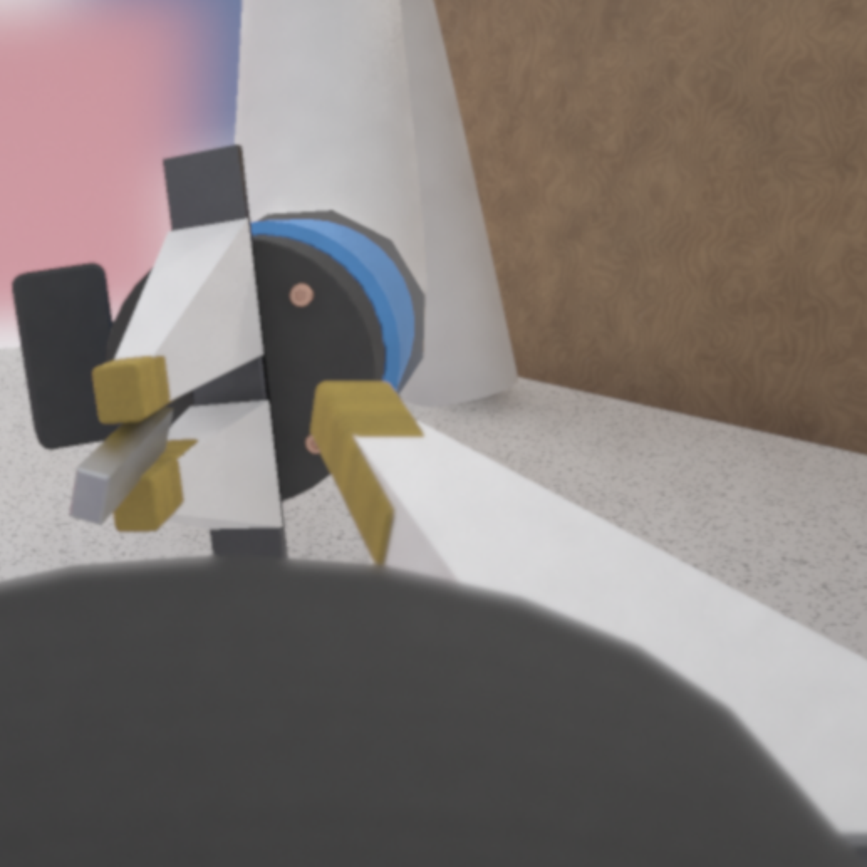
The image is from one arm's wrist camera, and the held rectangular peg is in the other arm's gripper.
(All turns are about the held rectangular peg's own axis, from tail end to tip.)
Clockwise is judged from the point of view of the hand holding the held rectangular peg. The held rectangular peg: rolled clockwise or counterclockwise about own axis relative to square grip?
counterclockwise
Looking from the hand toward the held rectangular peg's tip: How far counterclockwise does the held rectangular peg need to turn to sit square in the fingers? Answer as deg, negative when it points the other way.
-20
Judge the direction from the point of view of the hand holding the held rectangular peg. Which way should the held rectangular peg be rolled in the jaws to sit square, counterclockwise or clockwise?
clockwise
